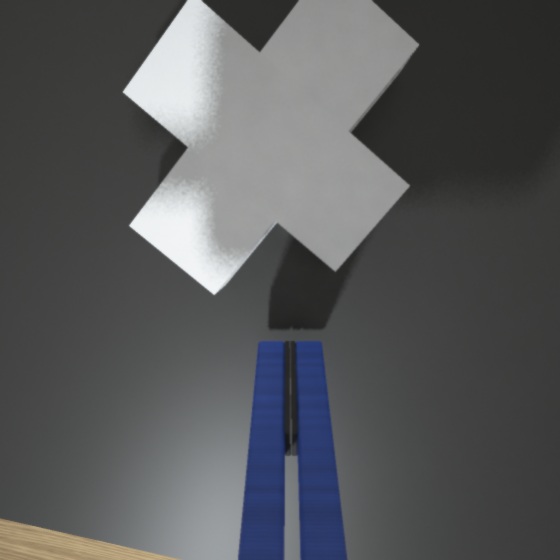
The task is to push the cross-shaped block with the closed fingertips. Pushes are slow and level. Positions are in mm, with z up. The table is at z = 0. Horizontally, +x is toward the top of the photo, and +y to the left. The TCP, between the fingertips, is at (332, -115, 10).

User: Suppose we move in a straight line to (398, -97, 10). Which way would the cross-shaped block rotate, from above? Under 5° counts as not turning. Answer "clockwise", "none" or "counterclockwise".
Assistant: clockwise

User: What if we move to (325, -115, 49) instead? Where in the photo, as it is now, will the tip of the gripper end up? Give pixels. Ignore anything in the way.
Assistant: (290, 460)

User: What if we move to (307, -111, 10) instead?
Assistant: (278, 429)

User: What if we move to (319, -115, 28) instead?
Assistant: (290, 425)
